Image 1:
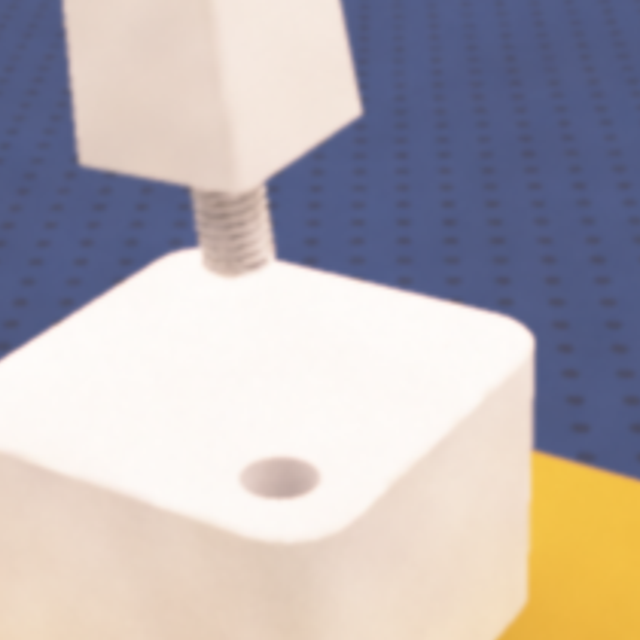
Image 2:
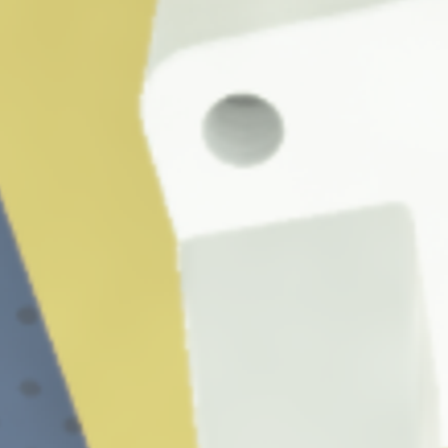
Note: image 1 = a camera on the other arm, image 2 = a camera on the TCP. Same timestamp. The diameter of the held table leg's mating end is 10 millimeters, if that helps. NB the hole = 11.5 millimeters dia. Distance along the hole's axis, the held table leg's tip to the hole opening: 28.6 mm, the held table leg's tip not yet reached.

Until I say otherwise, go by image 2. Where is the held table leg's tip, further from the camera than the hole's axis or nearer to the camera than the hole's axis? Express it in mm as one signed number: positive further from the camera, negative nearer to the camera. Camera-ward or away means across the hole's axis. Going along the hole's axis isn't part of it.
1.8
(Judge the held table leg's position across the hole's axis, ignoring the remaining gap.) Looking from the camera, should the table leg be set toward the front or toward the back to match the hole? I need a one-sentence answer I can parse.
It should be set toward the front.
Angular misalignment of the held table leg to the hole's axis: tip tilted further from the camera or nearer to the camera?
further
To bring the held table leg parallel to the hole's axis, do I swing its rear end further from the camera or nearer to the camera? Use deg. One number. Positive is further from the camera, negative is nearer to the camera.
5
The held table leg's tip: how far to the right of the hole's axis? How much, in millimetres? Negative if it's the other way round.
8.8
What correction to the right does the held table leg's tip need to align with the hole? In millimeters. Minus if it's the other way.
-8.8
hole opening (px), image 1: (279, 477)
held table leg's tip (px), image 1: (238, 262)
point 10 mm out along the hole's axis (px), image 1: (277, 413)
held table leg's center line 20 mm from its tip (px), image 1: (218, 124)
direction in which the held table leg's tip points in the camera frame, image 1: [0.17, 0.89, 0.42]
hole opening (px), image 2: (242, 130)
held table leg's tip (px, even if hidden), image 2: (305, 253)
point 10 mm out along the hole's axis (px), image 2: (240, 166)
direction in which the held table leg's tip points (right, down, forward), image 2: [0.03, -0.52, 0.85]
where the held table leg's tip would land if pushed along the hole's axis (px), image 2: (307, 145)
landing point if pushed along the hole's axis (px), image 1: (246, 448)
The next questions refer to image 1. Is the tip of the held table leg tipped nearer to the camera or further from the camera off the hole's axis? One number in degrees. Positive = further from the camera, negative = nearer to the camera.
1
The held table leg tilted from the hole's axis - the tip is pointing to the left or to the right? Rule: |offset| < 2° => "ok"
right
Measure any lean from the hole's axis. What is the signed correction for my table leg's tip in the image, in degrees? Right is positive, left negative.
-5°
